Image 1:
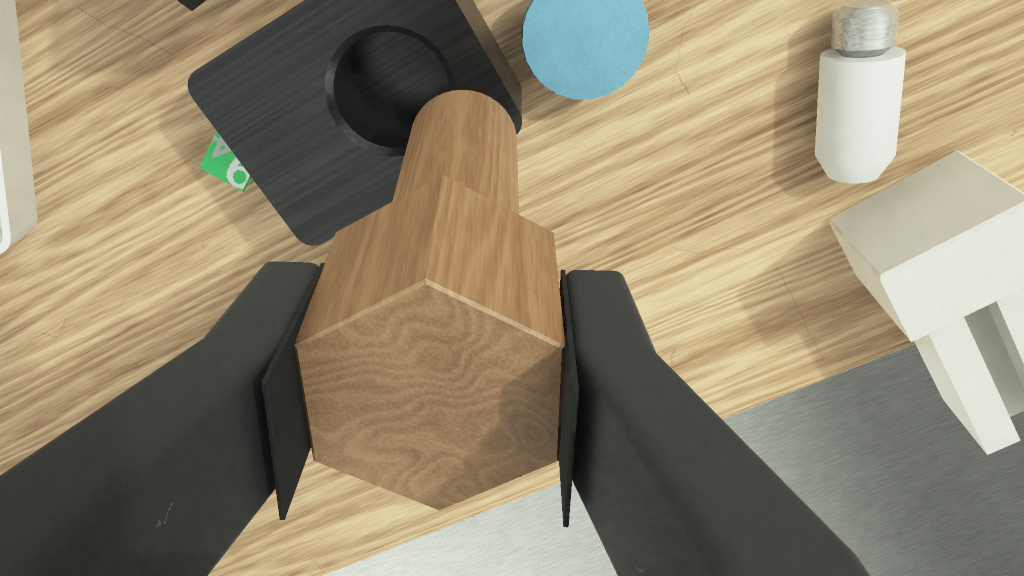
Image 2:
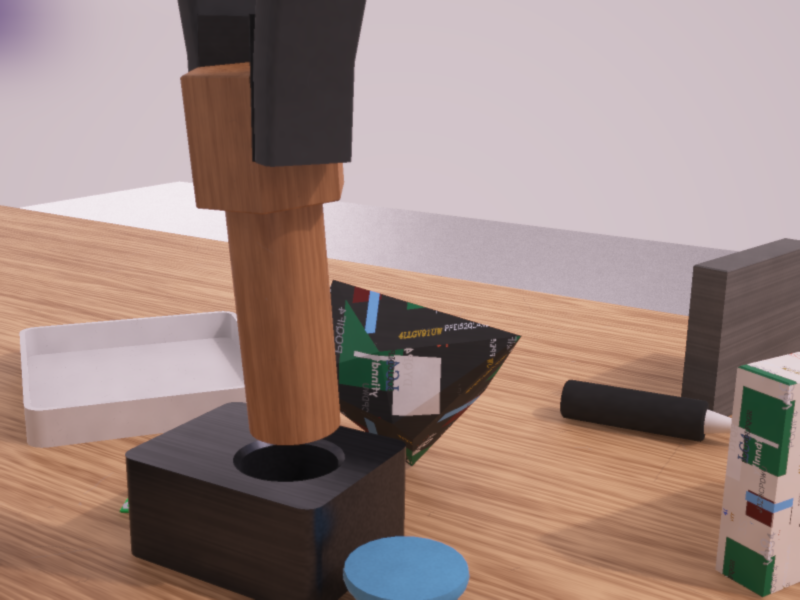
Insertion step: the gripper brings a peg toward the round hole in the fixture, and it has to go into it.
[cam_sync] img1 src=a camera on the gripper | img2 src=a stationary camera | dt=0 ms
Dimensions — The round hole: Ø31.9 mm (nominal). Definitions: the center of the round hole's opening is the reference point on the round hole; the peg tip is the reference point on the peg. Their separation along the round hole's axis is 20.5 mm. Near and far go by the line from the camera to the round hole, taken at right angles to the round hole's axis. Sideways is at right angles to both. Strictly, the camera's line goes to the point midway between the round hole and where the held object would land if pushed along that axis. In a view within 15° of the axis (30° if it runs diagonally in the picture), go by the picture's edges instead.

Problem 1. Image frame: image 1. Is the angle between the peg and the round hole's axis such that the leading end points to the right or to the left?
left

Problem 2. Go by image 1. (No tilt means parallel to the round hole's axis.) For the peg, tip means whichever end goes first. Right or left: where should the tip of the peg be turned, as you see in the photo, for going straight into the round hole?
right

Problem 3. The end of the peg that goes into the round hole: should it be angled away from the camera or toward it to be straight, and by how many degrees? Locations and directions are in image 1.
Away from the camera, 4°

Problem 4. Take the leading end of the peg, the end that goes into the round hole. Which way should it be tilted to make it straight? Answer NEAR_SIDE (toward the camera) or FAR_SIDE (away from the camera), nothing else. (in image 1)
FAR_SIDE
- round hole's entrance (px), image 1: (390, 93)
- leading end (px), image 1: (463, 141)
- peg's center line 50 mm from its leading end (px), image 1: (453, 235)
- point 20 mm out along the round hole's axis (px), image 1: (379, 112)
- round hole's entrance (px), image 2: (289, 457)
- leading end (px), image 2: (295, 424)
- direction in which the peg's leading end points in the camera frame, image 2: [0.05, 0.95, 0.32]
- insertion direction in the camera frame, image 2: [-0.01, 0.96, 0.26]
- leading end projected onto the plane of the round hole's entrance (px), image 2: (296, 487)
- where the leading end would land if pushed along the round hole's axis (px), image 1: (468, 119)

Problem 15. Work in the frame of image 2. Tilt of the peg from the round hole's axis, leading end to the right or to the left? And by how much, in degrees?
right, 4°
